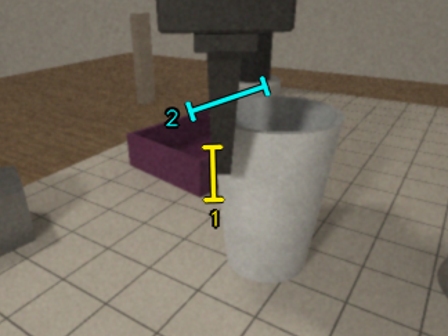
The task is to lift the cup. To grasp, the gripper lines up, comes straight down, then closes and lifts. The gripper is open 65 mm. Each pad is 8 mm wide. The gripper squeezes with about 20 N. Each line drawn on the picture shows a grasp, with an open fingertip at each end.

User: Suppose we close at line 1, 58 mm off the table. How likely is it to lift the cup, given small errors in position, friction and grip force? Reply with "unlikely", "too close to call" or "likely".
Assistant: unlikely
